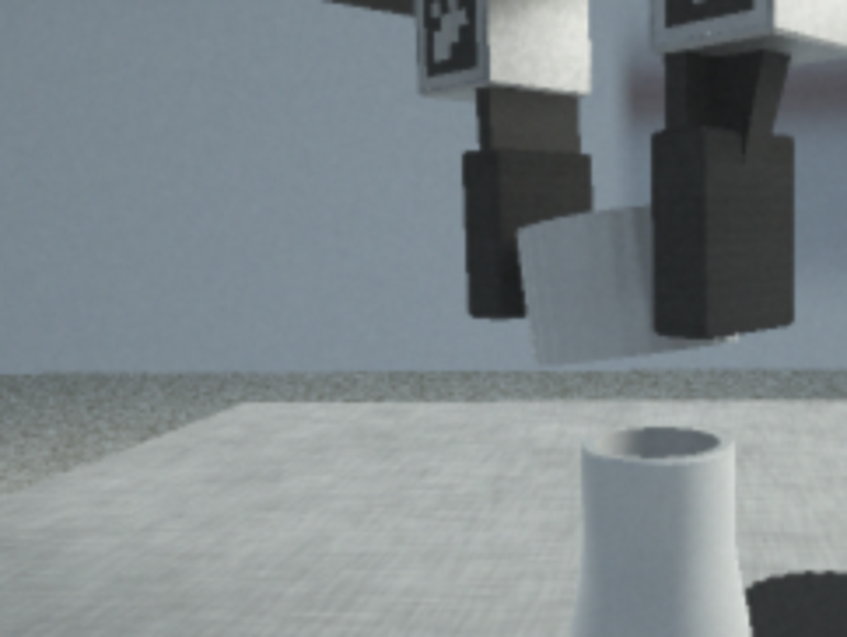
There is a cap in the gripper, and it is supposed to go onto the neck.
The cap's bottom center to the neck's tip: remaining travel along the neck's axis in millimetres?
11.6 mm
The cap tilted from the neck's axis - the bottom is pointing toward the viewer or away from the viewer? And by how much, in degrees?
7° toward
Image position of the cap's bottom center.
(635, 353)
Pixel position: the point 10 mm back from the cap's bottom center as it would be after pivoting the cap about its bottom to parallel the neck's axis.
(634, 279)
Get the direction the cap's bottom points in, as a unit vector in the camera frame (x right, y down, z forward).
[0.13, 0.99, 0.01]
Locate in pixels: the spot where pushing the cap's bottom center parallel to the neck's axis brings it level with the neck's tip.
(637, 437)
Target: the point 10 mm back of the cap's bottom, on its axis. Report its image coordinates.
(626, 279)
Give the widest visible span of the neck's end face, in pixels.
147
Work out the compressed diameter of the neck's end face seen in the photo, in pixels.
36
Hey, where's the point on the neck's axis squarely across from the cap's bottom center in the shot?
(655, 355)
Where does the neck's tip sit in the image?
(657, 441)
